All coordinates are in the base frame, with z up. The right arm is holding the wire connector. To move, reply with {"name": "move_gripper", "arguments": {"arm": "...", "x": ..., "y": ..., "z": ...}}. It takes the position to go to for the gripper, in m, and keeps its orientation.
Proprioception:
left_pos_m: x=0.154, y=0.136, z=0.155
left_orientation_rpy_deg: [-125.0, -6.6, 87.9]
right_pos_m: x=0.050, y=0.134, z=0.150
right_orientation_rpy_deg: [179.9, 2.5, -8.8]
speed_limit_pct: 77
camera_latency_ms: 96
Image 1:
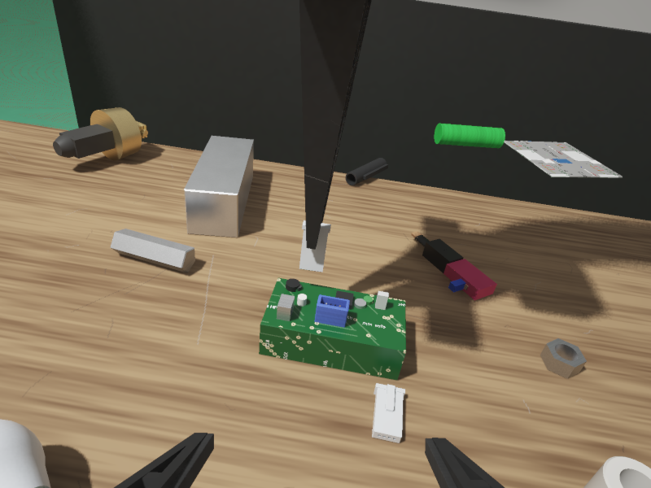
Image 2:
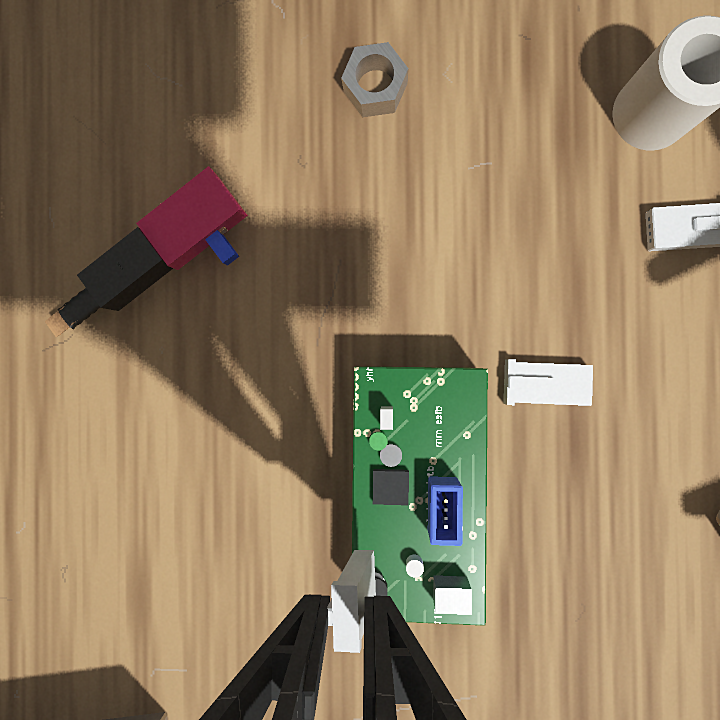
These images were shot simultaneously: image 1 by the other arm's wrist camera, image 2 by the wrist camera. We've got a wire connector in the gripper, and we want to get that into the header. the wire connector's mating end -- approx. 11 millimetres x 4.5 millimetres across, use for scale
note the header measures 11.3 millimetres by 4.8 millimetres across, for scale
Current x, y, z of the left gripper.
x=0.154, y=0.136, z=0.155
